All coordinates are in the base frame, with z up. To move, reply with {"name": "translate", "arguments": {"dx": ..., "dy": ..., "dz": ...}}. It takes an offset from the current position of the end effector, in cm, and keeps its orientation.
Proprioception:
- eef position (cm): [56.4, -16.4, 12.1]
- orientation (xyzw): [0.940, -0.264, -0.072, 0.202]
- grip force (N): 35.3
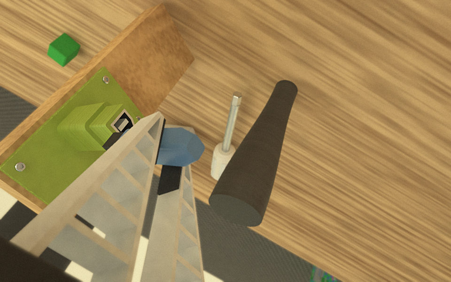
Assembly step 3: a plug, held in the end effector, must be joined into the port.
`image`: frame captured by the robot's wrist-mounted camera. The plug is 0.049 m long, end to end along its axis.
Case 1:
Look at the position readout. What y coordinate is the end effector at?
-16.4

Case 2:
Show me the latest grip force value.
35.3 N
